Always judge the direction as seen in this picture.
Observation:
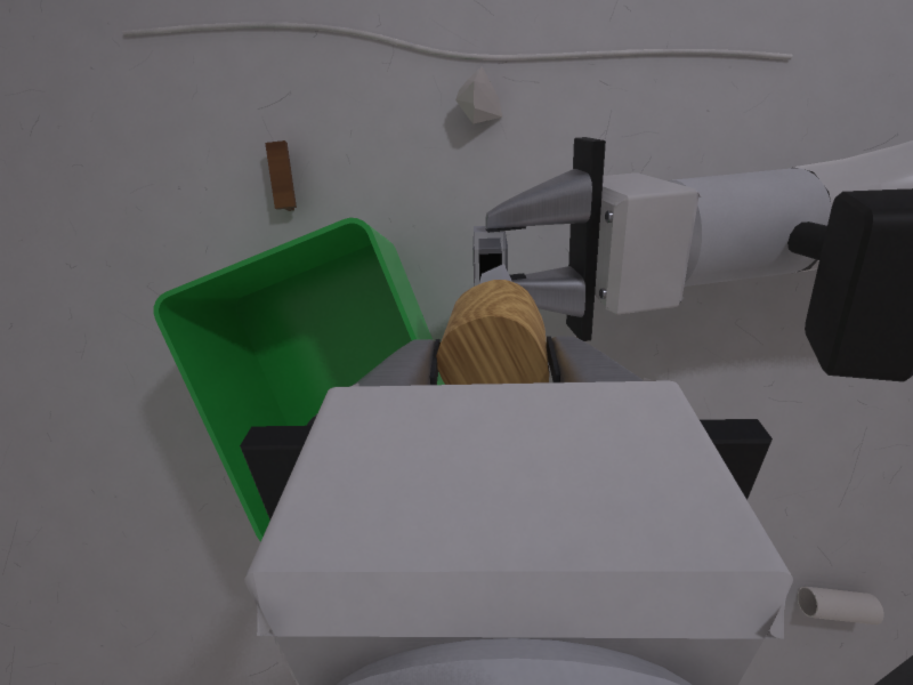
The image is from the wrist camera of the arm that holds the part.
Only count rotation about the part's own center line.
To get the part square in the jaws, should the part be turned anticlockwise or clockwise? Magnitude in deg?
clockwise, 25 degrees
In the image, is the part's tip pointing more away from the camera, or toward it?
away
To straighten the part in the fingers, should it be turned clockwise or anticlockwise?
clockwise
